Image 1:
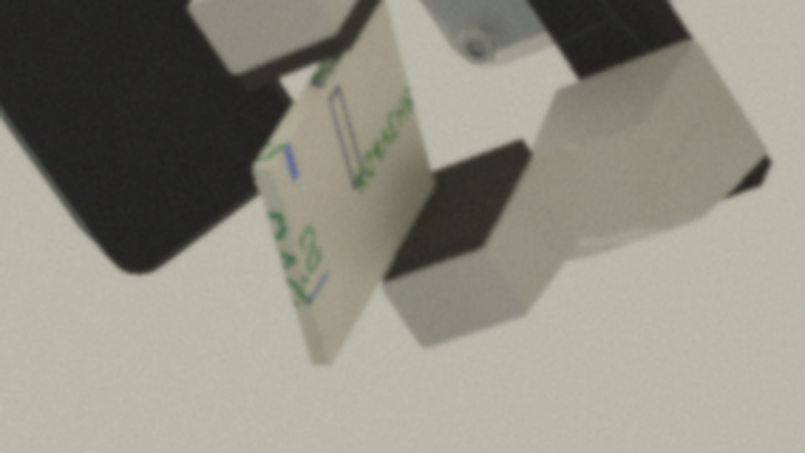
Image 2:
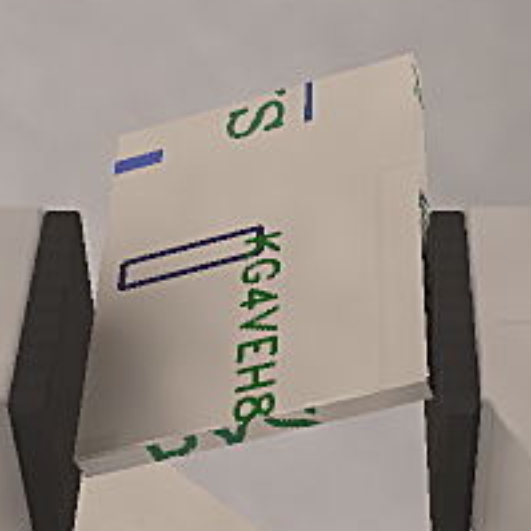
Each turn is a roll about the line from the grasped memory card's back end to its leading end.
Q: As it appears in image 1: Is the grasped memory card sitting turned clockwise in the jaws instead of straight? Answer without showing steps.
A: yes
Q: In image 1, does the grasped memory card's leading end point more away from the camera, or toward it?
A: toward
